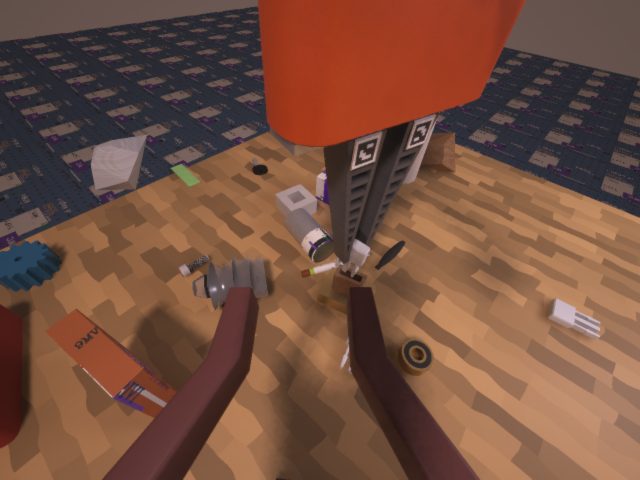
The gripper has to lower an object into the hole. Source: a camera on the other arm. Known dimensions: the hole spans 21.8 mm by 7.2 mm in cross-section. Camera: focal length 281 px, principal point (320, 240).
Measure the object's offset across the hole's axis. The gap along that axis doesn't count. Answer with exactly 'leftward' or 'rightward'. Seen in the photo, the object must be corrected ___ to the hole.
rightward

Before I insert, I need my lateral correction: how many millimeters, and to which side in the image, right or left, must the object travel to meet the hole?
5.8 mm, right

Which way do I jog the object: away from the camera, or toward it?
away

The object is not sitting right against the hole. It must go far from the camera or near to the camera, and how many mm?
Far from the camera, by 3.6 mm.

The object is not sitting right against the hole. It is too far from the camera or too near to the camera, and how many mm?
Too near to the camera, by 3.6 mm.

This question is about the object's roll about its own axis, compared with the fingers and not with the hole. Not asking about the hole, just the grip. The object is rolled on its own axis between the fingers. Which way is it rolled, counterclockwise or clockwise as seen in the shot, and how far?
Counterclockwise, 20°

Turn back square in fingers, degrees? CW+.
+20°

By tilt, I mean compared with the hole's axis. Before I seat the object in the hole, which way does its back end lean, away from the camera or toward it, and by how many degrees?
Toward the camera, by 5 degrees.

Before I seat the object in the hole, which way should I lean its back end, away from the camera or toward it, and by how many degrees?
Away from the camera, by 5 degrees.

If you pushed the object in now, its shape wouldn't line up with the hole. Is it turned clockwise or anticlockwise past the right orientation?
It's turned clockwise past it.

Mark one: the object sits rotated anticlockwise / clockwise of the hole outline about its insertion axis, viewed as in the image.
clockwise

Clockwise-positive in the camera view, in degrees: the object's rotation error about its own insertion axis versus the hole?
9°

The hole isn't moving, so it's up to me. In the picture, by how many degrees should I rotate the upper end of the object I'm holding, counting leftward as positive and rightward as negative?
5°

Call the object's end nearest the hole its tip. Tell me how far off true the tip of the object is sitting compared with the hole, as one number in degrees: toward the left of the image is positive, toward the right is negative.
5°
